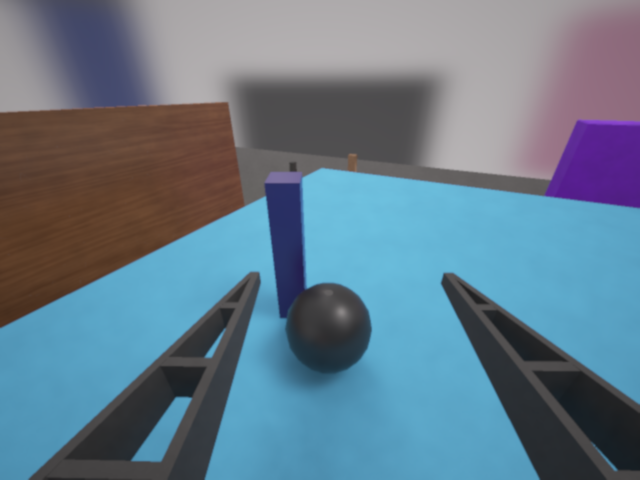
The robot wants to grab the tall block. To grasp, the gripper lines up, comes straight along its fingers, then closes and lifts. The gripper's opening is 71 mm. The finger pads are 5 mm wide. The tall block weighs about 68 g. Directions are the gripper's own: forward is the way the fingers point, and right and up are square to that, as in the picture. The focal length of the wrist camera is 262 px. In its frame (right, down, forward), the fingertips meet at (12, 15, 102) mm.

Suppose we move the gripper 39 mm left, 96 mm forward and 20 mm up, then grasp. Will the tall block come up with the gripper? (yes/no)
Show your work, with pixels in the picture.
Open fingertips: (231, 165) and (335, 165)
Their height above the table: 129 mm
Way in: clear.
Between the pads: nothing. They close 5 mm to the side of it.
Answer: no
